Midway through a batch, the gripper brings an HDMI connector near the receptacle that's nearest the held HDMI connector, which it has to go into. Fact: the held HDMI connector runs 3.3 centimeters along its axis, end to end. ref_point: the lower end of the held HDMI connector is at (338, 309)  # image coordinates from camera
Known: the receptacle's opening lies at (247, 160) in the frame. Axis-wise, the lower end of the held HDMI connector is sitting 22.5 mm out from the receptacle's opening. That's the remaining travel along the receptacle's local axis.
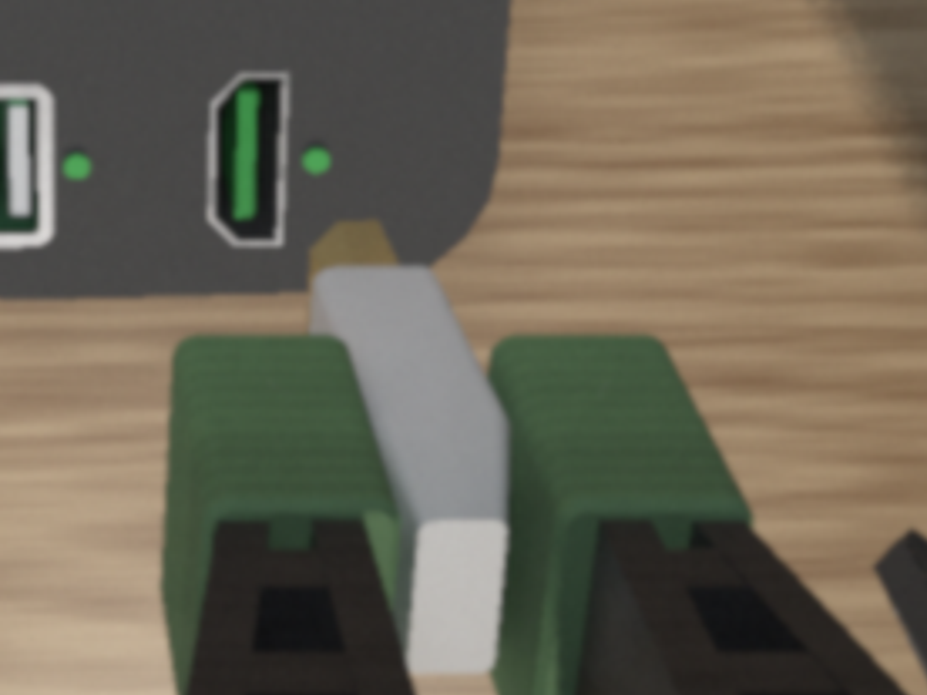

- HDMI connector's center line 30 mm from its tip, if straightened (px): (425, 591)
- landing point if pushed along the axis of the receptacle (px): (290, 152)
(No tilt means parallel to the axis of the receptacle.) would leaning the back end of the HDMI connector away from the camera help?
yes
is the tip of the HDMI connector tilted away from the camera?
yes
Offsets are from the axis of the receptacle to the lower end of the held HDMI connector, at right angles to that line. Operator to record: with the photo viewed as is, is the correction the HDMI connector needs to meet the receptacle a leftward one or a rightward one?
Leftward
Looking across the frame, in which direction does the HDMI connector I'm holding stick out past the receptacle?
To the right.
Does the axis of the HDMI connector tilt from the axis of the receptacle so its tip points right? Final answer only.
no
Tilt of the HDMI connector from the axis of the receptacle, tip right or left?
left
